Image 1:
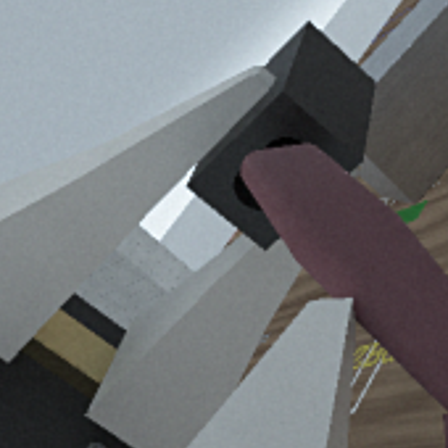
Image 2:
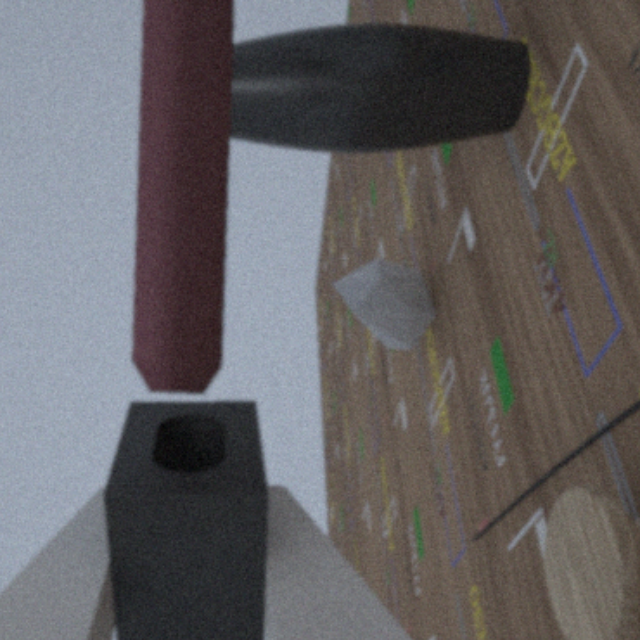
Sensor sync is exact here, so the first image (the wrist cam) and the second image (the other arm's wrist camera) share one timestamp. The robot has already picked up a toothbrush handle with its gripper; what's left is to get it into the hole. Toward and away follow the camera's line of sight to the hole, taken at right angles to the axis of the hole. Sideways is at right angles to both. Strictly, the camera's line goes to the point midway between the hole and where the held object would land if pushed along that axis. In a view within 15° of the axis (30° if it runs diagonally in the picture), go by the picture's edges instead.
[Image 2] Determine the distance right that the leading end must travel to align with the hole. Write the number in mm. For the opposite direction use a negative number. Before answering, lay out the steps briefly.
Leading end at (177, 393), hole at (190, 441)
Gap along the axis ≈ 4.8 mm
Pushed straight in, it lands at (178, 425)
Its miss has a component of 11.0 px left
Scale that way ≈ 7.32 px/mm
Offset = 11.0 / 7.32 = 1.5 mm
Final answer: 1.5

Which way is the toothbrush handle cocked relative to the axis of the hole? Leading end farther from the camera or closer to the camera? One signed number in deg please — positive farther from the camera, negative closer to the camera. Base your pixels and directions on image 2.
-24

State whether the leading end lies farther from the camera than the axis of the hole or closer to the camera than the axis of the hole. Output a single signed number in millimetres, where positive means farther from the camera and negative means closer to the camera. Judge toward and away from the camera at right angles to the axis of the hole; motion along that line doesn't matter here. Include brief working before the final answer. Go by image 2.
Image 2: leading end at (177, 393), hole at (190, 441)
Image 1: leading end at (280, 162), hole at (273, 174)
Let g be the gap along the axis, d the offset away from image 2's camera, and s the offset to the right in image 2
s ≈ -1.5 mm
In image 2 it looks 6.6 mm out along the axis: 0.89 g + 0.45 d = 6.6
In image 1 it looks -2.3 mm out along the axis: 0.48 g - 0.82 d + 0.32 s = -2.3
Solving: g = 4.9 mm, d = 5.1 mm
Final answer: 5.1

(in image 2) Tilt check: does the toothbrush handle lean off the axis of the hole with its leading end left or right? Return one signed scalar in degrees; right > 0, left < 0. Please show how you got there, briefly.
Leading end at (177, 393)
30 mm back along its center line: (184, 173)
If it were straight, that would be at (169, 159)
The difference has a component of 14.6 px right
At about 7.86 px/mm, that's 14.6 / 7.86 = 1.9 mm
Its back end leans asin(1.9 / 30) = 4° that way, so its leading end points left
Final answer: -4

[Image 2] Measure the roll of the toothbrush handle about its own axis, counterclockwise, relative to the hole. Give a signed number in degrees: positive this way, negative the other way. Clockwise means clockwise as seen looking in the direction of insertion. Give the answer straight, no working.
-42

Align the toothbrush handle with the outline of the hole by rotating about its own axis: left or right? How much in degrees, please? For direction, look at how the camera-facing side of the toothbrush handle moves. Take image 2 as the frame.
right, 42°
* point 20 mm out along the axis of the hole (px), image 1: (255, 230)
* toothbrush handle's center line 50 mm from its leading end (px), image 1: (343, 232)
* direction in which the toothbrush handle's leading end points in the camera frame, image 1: [-0.30, -0.22, 0.93]
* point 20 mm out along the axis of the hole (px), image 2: (186, 293)
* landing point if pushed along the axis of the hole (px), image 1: (284, 150)

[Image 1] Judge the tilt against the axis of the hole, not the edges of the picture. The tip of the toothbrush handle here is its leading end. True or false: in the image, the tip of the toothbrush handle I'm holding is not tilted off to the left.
False

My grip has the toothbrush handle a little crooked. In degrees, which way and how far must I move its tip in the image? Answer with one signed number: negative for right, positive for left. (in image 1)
-12°

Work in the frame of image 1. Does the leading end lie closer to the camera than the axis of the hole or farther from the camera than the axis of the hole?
closer
